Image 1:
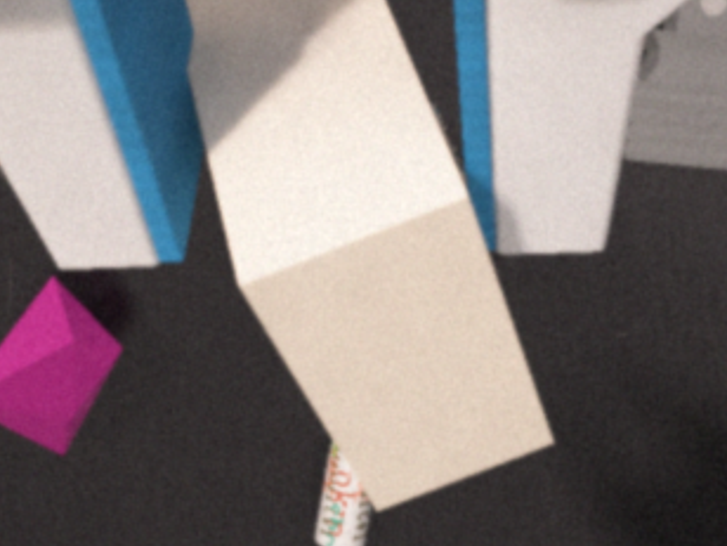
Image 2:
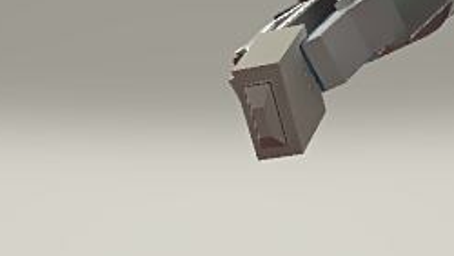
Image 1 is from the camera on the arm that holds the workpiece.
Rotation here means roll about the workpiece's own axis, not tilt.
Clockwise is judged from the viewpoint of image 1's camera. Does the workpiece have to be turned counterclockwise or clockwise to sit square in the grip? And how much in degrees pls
Clockwise, 17°

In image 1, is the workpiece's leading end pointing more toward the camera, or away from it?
Away

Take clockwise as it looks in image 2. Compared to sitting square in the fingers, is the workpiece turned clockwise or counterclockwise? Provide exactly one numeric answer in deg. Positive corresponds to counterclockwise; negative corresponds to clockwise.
-17

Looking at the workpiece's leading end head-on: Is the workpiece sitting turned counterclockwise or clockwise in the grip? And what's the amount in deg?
Clockwise, 17°
